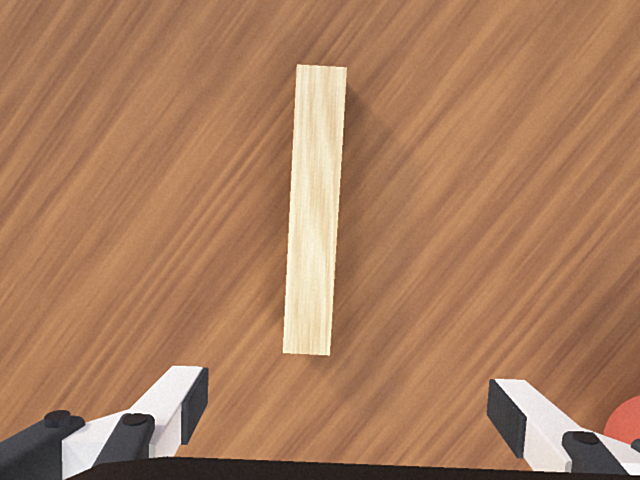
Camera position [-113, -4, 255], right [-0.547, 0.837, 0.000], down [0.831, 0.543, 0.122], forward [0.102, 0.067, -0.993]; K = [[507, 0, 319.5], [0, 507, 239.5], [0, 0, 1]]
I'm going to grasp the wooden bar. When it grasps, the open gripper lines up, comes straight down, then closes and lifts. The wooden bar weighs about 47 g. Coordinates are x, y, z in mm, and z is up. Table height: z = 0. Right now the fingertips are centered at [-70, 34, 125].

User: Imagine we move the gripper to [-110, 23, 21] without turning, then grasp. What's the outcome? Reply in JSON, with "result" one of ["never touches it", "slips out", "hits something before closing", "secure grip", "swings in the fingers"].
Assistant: {"result": "secure grip"}

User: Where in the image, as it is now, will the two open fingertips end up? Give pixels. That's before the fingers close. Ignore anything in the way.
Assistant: [283, 212] and [445, 219]

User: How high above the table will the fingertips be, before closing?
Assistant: 21 mm

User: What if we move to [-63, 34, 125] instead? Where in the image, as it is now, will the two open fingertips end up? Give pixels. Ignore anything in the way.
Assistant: [195, 405] and [472, 416]

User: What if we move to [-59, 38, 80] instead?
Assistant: [229, 366] and [439, 375]

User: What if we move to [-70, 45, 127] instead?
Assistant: [243, 412] and [526, 423]

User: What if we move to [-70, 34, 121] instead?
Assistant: [211, 380] and [483, 391]
